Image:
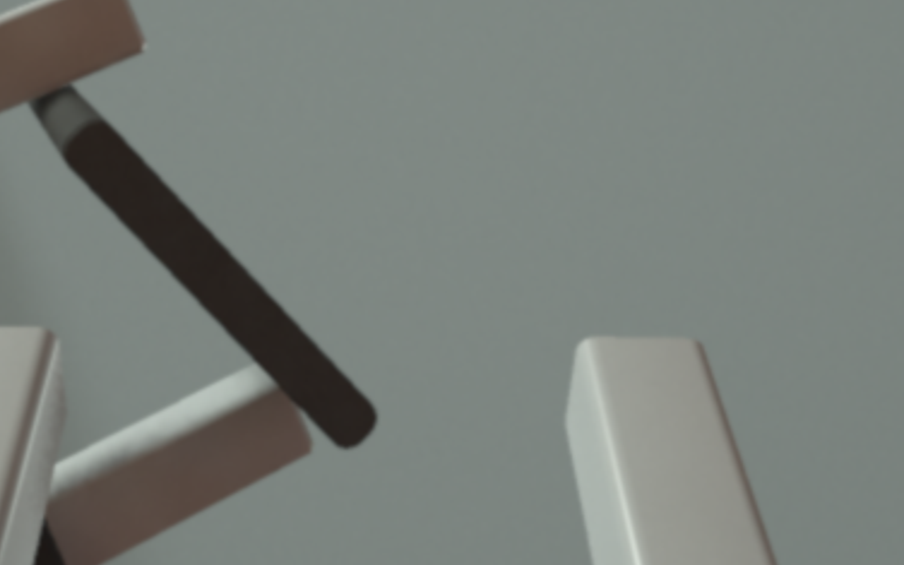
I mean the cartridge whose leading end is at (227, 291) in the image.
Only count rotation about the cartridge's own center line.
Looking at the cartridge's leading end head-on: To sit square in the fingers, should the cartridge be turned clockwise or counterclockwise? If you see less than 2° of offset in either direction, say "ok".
clockwise
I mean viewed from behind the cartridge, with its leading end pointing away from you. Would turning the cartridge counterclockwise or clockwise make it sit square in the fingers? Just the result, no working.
counterclockwise
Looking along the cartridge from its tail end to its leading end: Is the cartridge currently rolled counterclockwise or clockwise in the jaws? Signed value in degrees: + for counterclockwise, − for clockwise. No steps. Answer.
-19.9
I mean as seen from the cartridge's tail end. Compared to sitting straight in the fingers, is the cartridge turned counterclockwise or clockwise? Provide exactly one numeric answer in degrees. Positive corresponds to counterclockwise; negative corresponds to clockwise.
-19.9
